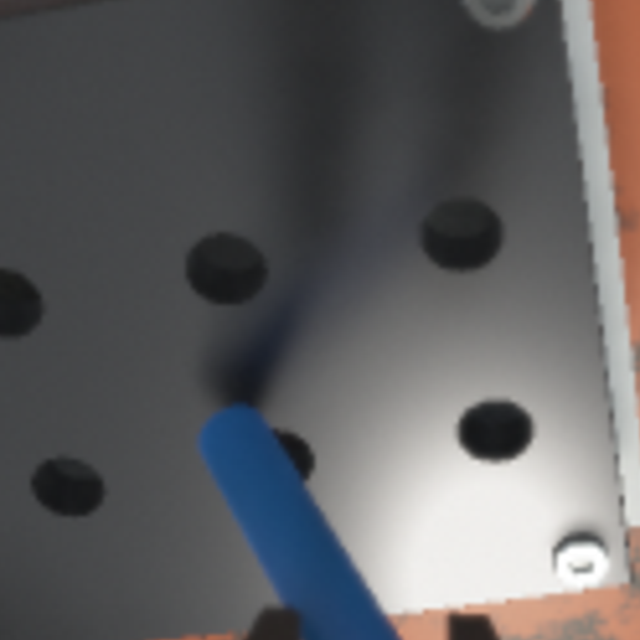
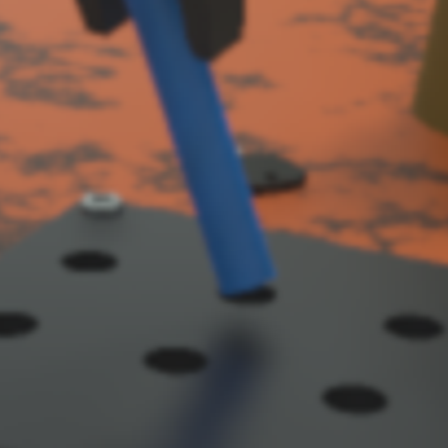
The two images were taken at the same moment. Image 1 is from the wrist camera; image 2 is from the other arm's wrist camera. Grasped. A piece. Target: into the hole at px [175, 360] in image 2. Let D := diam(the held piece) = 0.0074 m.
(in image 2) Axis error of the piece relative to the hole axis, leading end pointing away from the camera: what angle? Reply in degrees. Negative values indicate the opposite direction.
-13

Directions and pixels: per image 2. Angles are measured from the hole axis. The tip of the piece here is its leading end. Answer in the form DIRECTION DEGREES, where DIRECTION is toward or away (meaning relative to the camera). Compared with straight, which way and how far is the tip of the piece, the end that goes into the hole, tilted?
toward 13

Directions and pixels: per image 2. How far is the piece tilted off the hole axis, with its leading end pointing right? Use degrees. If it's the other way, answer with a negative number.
+20
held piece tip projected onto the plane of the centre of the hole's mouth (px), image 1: (237, 413)
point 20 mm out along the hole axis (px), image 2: (178, 202)
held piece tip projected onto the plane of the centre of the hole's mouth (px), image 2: (247, 315)

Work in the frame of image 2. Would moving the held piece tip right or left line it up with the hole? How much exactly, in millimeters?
8.8 mm left
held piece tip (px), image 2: (248, 283)
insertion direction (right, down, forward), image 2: [-0.05, 0.82, 0.56]
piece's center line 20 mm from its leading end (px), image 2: (199, 129)
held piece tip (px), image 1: (233, 437)
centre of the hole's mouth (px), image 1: (226, 269)
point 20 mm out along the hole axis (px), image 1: (201, 382)

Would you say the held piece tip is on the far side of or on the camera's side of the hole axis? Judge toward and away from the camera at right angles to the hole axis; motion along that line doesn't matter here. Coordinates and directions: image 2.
far side

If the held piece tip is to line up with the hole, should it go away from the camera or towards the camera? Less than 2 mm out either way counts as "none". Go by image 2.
towards
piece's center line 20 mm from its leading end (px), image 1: (300, 552)
